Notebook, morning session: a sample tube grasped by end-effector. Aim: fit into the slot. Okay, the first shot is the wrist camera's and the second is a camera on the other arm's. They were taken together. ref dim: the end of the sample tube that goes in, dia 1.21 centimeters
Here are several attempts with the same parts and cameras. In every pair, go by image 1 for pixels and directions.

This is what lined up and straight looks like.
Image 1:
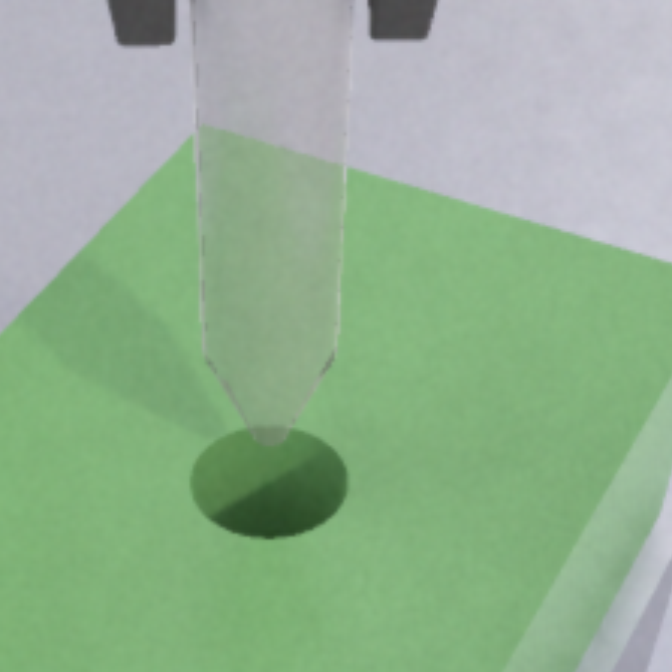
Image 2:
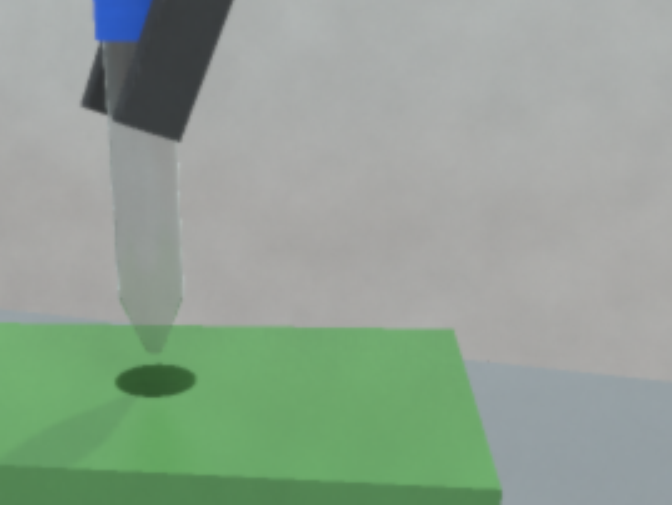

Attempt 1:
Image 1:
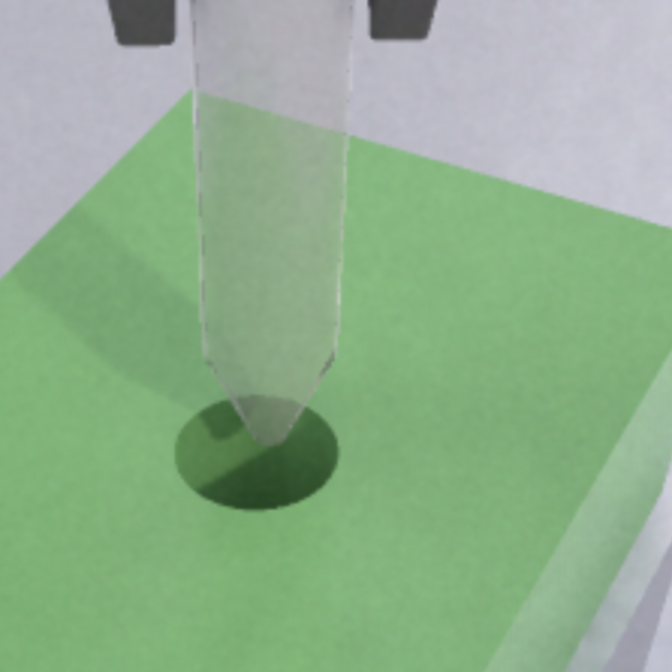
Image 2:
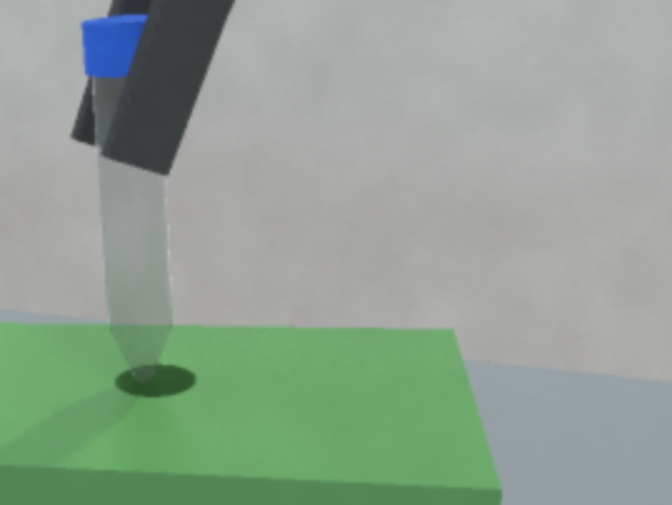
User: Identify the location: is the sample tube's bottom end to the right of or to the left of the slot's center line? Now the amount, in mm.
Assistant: right, 1 mm
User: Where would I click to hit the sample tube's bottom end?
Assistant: (269, 435)
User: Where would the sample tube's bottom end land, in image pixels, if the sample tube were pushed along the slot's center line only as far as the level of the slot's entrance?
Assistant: (269, 436)
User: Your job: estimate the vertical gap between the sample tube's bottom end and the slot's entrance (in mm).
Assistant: 0 mm

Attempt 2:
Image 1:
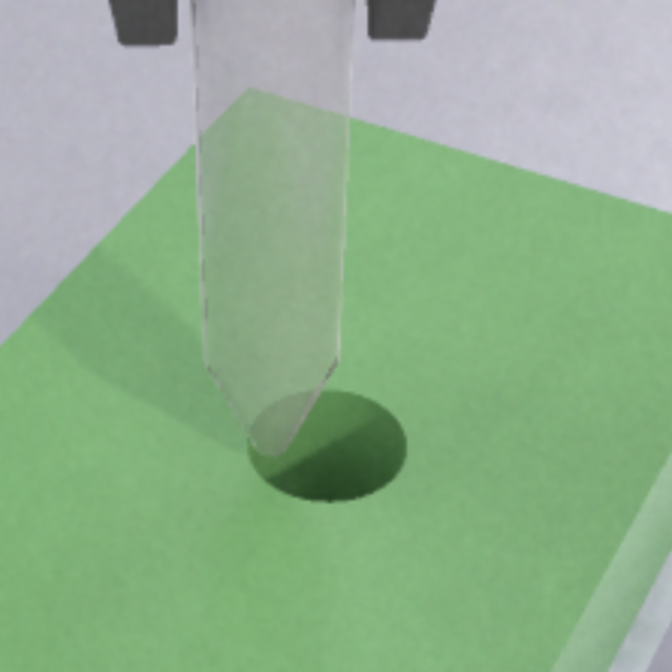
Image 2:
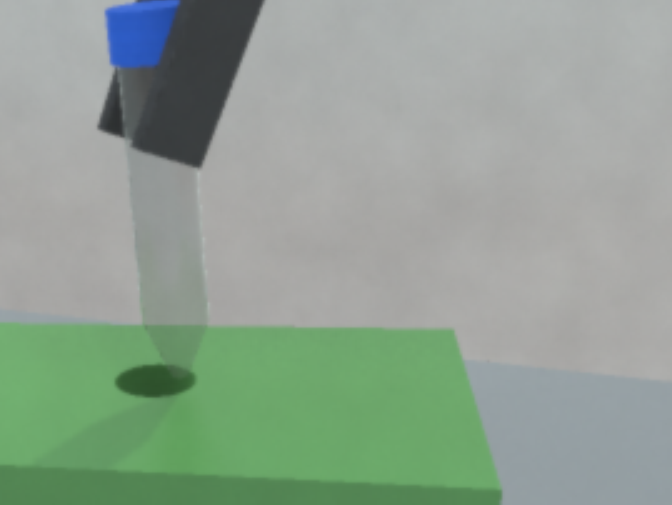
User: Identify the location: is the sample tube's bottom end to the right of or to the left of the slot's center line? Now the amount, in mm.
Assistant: left, 5 mm
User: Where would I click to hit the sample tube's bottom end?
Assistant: (271, 445)
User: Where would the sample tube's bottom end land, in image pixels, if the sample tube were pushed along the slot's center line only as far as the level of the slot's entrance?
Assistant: (270, 466)
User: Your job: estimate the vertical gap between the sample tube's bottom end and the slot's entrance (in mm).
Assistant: 3 mm

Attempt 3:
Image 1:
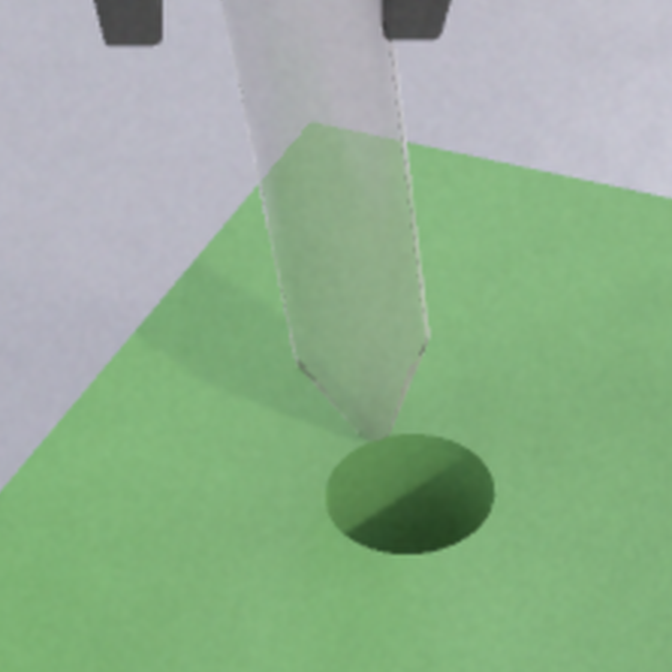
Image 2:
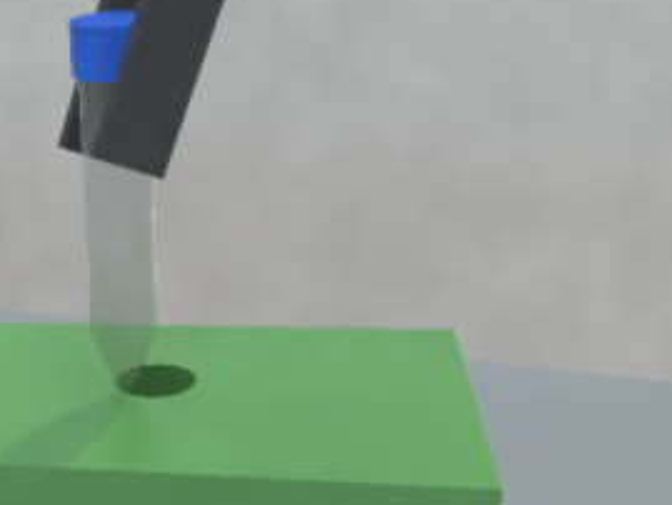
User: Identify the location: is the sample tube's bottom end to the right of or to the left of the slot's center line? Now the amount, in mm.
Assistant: left, 3 mm
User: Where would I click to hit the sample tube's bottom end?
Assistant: (375, 430)
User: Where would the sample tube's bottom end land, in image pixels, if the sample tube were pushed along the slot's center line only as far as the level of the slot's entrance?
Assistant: (375, 442)
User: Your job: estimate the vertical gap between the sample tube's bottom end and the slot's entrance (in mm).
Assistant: 2 mm

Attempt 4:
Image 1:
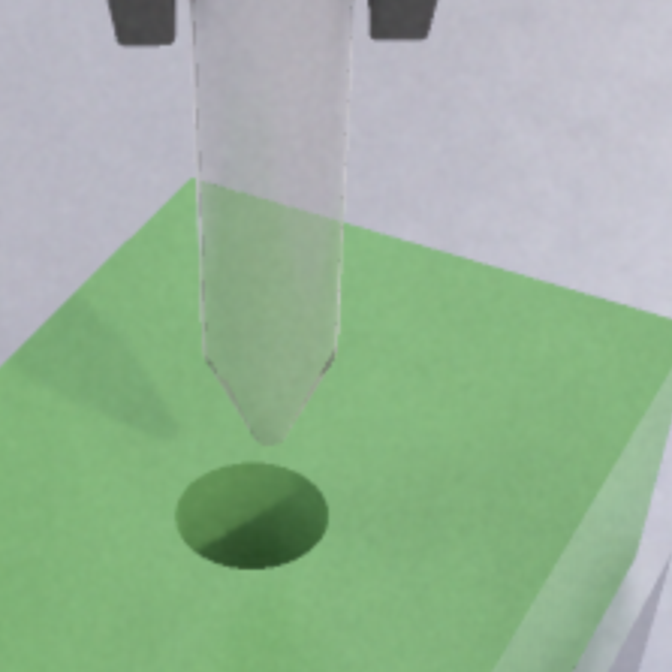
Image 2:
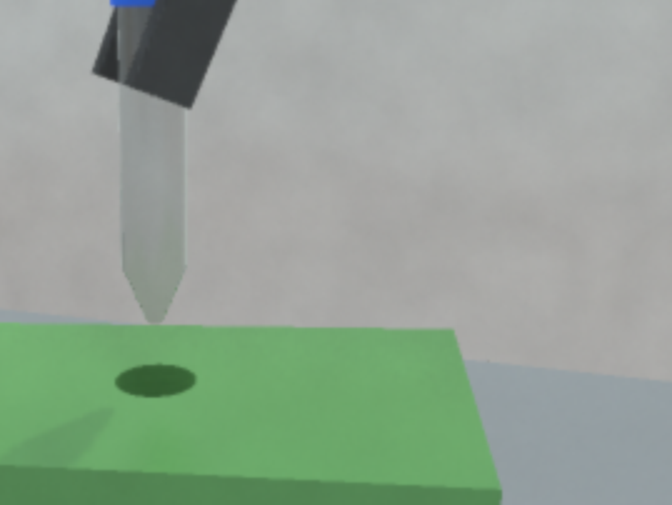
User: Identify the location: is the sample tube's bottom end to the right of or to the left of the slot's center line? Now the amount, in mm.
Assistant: right, 2 mm
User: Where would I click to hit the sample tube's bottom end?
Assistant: (269, 435)
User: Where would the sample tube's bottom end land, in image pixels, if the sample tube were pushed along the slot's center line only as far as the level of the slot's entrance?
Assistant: (268, 521)
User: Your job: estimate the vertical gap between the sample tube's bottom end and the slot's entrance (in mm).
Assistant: 11 mm
